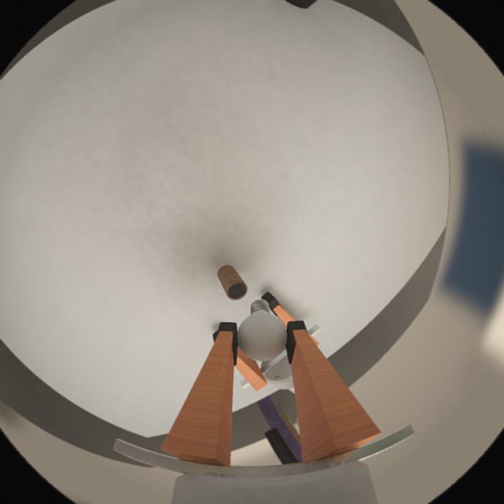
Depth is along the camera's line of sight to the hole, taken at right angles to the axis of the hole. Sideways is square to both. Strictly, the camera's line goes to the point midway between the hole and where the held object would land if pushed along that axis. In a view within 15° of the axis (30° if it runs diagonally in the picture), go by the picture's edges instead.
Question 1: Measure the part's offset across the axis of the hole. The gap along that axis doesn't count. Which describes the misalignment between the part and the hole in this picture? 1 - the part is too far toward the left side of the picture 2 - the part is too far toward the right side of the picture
2
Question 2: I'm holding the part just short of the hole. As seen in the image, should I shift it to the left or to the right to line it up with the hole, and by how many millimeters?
To the left, 7.9 mm
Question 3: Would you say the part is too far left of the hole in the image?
No
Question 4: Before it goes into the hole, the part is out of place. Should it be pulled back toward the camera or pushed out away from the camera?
Pulled back
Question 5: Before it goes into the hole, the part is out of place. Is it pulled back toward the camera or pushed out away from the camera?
Pushed out
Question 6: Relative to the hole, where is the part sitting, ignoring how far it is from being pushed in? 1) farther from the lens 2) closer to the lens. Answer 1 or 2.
1
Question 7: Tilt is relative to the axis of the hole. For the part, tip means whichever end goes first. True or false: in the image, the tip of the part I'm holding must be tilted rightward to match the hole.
False
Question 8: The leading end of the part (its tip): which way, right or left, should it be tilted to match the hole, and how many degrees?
Left, 18°
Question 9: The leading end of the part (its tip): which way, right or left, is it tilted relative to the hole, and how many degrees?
Right, 18°
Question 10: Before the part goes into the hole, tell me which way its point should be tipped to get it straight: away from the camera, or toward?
Toward
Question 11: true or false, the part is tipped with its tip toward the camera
false
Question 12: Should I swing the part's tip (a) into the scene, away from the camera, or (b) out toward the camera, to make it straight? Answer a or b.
b
